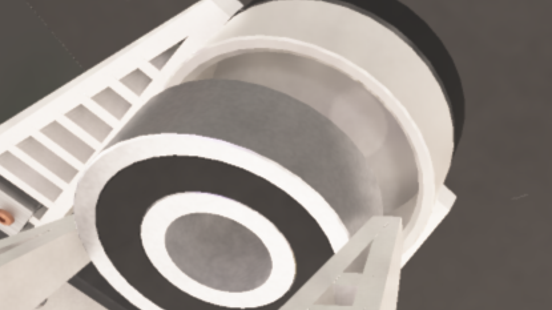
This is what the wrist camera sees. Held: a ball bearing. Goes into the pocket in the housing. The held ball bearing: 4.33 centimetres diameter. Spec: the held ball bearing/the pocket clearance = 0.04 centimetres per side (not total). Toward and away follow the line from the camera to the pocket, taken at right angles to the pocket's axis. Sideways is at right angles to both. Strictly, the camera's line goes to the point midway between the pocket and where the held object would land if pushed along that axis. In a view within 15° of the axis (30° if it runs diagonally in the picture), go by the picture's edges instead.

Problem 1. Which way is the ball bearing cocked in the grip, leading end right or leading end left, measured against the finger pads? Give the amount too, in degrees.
1.8° left
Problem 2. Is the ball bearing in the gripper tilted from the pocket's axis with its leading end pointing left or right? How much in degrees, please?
3.4° left
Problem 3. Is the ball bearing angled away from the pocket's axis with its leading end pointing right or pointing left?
Left
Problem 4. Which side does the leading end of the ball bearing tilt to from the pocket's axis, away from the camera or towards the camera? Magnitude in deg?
1.2° towards
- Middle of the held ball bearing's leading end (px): x=255, y=193
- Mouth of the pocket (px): x=294, y=170
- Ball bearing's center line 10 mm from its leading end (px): x=232, y=231
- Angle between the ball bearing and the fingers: 15.5°
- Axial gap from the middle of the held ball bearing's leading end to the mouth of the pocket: 9 mm
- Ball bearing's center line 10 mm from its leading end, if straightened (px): x=229, y=228
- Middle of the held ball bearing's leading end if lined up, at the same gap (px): x=275, y=198
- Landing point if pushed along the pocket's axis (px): x=275, y=165
